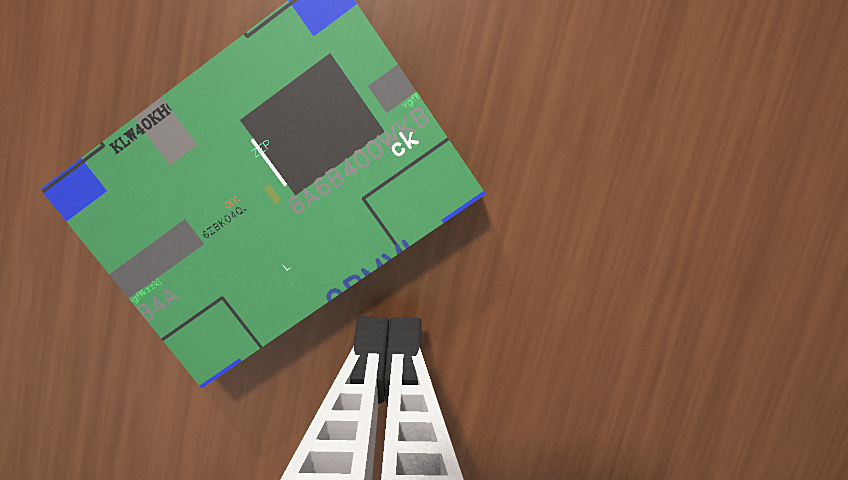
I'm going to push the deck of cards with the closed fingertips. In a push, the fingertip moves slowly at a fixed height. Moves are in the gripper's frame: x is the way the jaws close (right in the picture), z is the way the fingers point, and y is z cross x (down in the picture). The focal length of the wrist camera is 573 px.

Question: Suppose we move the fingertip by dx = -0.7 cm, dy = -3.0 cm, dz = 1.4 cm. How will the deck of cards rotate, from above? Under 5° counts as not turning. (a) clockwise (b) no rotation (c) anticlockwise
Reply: c

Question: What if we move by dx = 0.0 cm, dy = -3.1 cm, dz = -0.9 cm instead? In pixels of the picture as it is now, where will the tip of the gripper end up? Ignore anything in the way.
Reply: (384, 262)
